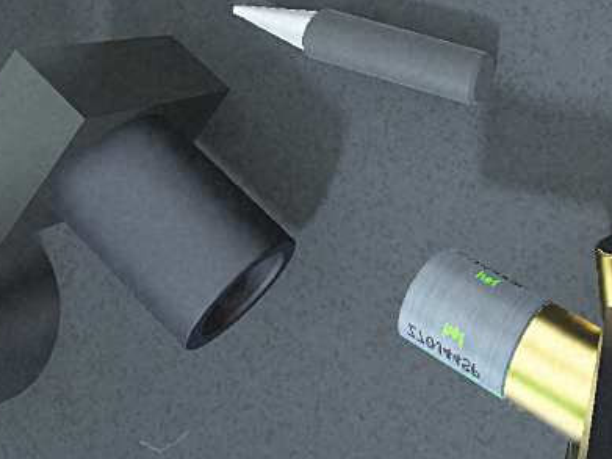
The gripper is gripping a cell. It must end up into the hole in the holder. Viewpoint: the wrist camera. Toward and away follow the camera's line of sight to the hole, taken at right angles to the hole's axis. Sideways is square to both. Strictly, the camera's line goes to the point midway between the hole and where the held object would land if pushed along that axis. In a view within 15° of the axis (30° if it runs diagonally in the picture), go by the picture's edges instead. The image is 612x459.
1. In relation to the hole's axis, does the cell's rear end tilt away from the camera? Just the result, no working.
no
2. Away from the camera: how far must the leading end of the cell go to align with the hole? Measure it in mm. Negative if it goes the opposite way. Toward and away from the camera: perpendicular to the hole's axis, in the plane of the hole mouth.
23.9
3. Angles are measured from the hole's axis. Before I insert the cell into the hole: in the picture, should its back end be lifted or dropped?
Dropped
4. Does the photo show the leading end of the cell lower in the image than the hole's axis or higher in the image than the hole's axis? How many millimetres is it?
higher, 23.5 mm
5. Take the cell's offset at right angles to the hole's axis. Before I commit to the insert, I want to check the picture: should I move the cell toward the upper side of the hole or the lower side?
Move it toward the lower side in the picture.
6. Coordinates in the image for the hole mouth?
(244, 293)
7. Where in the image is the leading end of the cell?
(428, 290)
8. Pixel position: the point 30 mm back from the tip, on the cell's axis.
(548, 360)
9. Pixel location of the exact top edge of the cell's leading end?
(454, 249)
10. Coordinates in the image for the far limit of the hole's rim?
(253, 298)
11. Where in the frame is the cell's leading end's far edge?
(441, 303)
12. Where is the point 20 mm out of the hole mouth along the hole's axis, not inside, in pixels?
(305, 354)
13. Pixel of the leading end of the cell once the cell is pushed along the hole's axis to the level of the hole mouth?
(311, 182)
